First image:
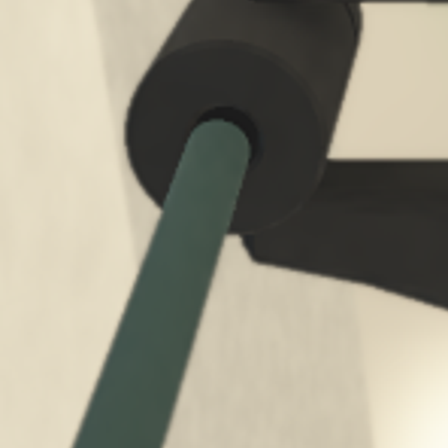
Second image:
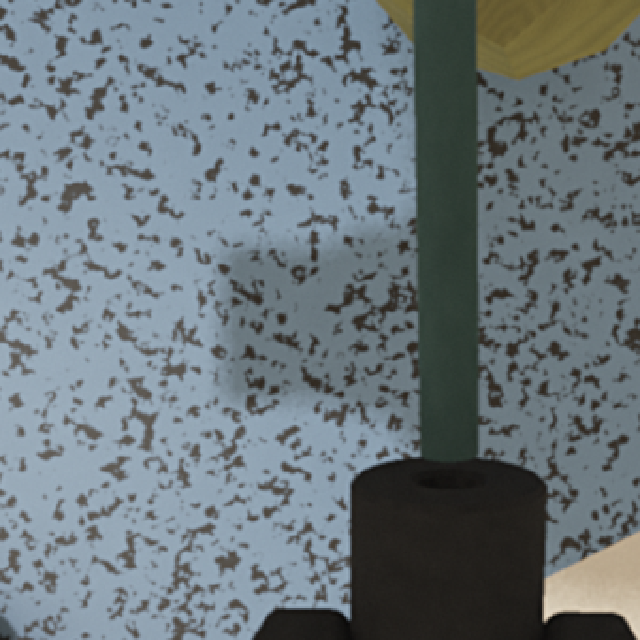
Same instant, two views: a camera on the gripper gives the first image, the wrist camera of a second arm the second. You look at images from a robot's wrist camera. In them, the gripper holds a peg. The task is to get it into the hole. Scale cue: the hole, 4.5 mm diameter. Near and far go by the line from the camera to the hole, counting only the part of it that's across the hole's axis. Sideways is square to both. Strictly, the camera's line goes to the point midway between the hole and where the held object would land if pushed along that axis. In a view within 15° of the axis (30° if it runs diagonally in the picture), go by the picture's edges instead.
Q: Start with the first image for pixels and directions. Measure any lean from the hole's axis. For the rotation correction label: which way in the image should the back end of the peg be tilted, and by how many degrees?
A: Left, 2°
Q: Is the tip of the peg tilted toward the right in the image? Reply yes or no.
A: no
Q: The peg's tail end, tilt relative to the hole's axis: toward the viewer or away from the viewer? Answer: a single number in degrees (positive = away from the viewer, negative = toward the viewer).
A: 1
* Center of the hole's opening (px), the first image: (224, 141)
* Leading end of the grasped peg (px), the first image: (218, 150)
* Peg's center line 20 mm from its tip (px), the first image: (174, 281)
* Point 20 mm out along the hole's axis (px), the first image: (171, 260)
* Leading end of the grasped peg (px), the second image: (449, 453)
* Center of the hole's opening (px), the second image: (449, 478)
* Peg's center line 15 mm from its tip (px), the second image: (447, 230)
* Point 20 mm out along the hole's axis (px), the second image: (454, 179)
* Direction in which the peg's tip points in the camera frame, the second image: [0.01, 0.98, 0.20]
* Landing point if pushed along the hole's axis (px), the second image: (449, 478)
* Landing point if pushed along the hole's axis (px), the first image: (222, 141)
